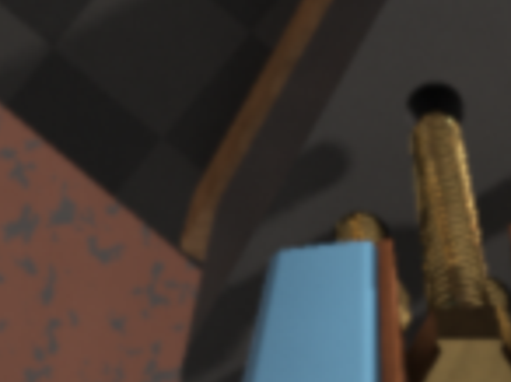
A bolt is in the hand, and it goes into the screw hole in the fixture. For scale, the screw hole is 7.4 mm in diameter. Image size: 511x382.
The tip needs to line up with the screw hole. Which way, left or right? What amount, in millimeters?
Right, 0.4 mm

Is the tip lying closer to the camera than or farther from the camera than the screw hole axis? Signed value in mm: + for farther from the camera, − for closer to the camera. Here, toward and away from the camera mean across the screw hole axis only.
-0.6

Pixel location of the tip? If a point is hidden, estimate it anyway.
(435, 136)

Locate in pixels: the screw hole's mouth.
(434, 110)

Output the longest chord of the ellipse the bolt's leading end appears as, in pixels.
49 px

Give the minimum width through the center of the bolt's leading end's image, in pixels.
46 px

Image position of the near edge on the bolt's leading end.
(432, 113)

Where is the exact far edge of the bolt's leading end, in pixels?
(438, 159)

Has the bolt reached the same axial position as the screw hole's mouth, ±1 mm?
No

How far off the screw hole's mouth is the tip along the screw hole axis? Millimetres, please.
7.8 mm

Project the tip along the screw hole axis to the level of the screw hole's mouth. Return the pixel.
(431, 106)
